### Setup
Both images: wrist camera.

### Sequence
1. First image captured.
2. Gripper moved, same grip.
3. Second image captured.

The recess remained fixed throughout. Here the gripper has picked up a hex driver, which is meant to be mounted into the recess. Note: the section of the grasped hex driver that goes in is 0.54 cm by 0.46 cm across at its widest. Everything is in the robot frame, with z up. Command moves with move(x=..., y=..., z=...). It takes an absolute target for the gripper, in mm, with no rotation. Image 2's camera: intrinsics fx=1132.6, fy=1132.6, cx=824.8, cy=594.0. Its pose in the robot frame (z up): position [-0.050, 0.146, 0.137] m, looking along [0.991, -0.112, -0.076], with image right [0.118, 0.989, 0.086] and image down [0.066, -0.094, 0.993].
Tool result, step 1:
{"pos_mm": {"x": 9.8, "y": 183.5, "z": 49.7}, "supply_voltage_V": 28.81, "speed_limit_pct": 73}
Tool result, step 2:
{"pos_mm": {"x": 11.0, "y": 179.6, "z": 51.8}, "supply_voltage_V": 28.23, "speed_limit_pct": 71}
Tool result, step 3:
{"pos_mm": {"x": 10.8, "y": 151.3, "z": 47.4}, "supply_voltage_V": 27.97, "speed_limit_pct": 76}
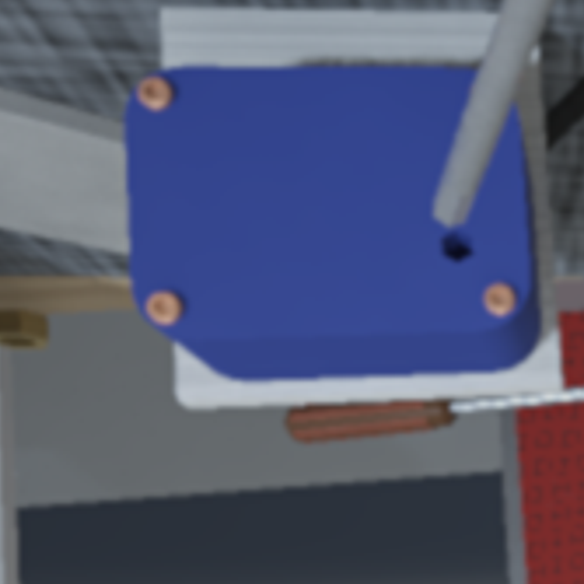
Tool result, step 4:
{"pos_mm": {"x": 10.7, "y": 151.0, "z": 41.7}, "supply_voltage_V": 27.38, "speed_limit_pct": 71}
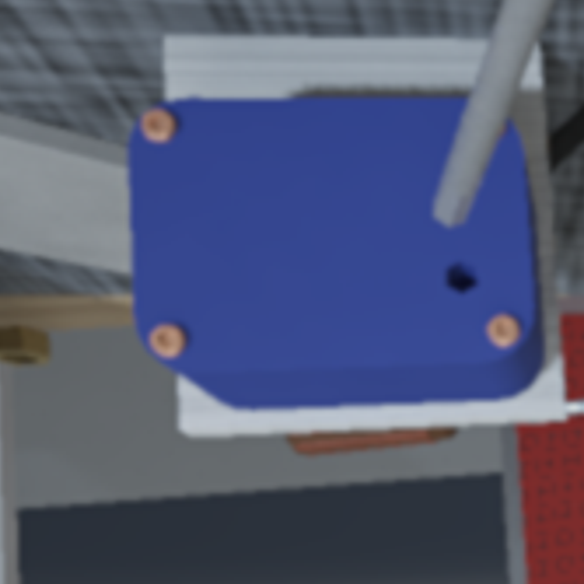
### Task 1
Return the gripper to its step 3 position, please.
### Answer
move(x=10.8, y=151.3, z=47.4)
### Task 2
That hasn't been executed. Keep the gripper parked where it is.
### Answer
move(x=10.7, y=151.0, z=41.7)
